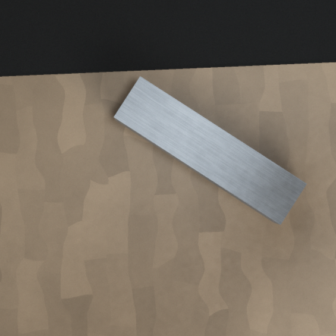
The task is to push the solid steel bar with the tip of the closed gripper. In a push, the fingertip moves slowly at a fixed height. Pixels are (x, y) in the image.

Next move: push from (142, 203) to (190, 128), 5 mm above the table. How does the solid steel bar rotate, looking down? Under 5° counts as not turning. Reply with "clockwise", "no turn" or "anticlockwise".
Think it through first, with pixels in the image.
In the image, it goes mostly up.
The center of mass is at (208, 151).
The push's line passes left of the center of mass.
Pushing up, left of the center of mass, turns it clockwise.
Answer: clockwise
